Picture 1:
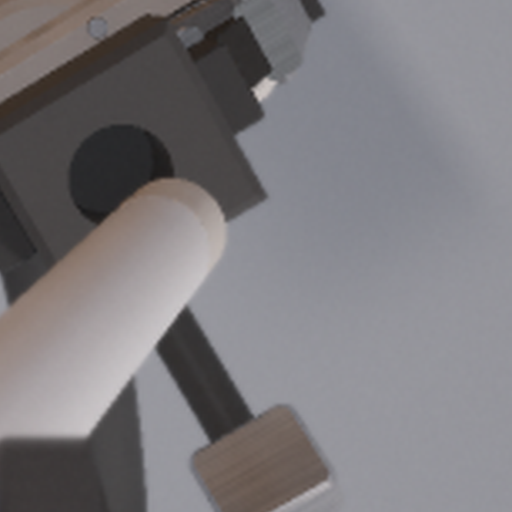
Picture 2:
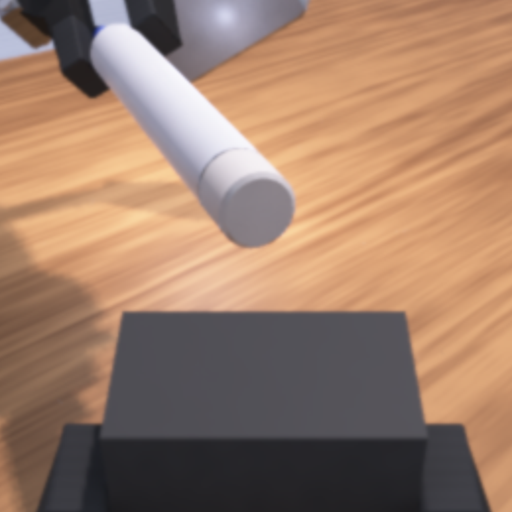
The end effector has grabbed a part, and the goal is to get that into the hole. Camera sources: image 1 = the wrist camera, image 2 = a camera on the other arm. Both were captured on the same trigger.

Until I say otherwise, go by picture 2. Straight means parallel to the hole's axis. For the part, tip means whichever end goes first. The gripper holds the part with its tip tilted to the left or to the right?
The tip is tilted to the right.
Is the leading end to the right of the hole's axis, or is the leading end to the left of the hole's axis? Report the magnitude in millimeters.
0.0 mm
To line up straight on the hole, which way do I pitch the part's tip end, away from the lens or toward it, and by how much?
Away from the lens, 7°
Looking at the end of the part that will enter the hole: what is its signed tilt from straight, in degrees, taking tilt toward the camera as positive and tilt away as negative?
7°
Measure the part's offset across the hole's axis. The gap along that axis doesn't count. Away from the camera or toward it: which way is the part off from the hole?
toward
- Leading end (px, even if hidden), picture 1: (173, 230)
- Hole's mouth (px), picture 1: (121, 177)
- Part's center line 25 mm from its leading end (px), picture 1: (135, 271)
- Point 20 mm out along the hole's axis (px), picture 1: (137, 191)
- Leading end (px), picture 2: (259, 212)
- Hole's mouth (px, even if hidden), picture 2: (258, 391)
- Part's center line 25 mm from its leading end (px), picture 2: (218, 166)
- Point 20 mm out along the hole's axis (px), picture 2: (259, 313)
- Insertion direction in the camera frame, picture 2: [0.00, 0.67, -0.74]
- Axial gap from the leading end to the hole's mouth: 48.9 mm
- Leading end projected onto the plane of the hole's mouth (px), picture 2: (258, 380)
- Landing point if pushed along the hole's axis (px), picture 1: (127, 188)
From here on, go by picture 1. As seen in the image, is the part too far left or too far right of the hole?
Too far right
